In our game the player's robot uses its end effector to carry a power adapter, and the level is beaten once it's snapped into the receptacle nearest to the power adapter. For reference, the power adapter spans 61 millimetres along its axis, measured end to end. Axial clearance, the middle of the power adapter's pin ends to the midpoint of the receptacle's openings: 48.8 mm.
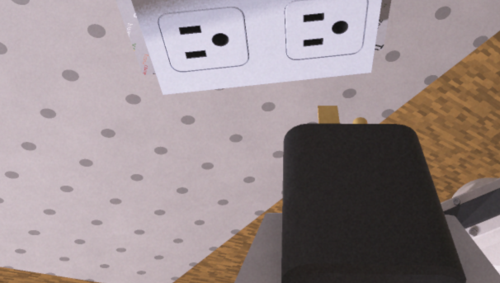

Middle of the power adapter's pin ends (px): (341, 121)
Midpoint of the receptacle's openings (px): (325, 29)
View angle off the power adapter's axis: 42 deg
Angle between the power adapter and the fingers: 0 deg
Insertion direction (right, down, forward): [-0.10, -0.70, 0.71]
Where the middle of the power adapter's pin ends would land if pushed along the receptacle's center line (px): (316, 31)
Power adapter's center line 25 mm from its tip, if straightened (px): (359, 187)

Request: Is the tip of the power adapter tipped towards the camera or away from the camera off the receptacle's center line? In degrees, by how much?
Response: 10 deg away

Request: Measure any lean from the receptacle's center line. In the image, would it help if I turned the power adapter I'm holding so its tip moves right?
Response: No

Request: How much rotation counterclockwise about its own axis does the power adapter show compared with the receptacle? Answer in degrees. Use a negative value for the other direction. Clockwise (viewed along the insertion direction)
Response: -2

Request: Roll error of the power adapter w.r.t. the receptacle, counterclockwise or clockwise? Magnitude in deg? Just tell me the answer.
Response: 2 deg clockwise
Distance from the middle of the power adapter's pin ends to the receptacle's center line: 3.8 mm
